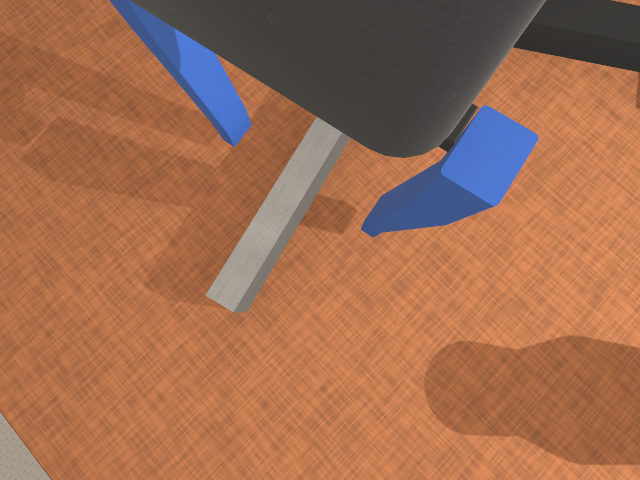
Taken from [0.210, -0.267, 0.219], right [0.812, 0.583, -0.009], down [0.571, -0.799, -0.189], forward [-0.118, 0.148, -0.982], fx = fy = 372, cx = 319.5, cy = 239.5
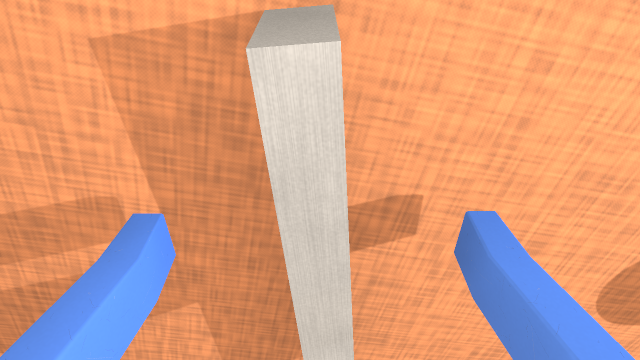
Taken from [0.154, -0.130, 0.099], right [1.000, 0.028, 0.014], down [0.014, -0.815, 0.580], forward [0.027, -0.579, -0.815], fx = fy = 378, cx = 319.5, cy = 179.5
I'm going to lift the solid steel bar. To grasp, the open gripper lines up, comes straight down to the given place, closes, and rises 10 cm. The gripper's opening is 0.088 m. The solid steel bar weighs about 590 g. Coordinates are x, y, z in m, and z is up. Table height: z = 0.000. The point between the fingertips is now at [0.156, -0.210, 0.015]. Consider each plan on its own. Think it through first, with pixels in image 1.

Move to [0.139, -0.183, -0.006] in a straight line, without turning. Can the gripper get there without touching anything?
Path of the gripper's tip: [304, 175] to [309, 140]
Height above the table: 0.015 m to -0.006 m
After 0.028 m, a finger hits the table at [375, 174].
Answer: No

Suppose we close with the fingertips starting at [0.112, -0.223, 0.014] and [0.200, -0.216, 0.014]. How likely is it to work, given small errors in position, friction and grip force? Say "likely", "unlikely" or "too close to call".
Open fingertips: [231, 151] and [361, 226]
Their height above the table: 0.014 m
Way in: clear.
The fingers overlap it by 0.018 m from their tips.
Width at the pads: 0.016 m
Once gripped, the pads press on it head-on.
Weight: about 590 g
Center of mass: [296, 191], 0.002 m horizontally from the middle of where it's gripped
The pads can hold that.
Answer: likely

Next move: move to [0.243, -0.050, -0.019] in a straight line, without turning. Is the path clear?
Path of the gripper's tip: [304, 175] to [541, 84]
Height above the table: 0.015 m to -0.019 m
After 0.066 m, a finger hits the solid steel bar at [344, 97].
Answer: No

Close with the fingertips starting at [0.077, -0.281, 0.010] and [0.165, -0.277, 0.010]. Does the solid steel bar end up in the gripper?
Open fingertips: [125, 196] and [248, 278]
Their height above the table: 0.010 m
Way in: a finger hits the solid steel bar at [230, 288].
Answer: No.

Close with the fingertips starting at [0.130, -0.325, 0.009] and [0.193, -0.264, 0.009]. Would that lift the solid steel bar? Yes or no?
Open fingertips: [145, 313] and [301, 289]
Their height above the table: 0.009 m
Way in: clear.
The fingers overlap it by 0.023 m from their tips.
They meet a corner or a slope.
That's too steep for friction to hold.
Answer: No

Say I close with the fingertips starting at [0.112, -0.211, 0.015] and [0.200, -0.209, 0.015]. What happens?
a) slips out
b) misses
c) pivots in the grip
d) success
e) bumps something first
Open fingertips: [243, 135] and [368, 216]
Their height above the table: 0.015 m
Way in: clear.
The fingers overlap it by 0.017 m from their tips.
Width at the pads: 0.017 m
Once gripped, the pads press on it head-on.
Weight: about 590 g
Center of mass: [296, 191], 0.012 m horizontally from the middle of where it's gripped
The pads can hold that.
Answer: d
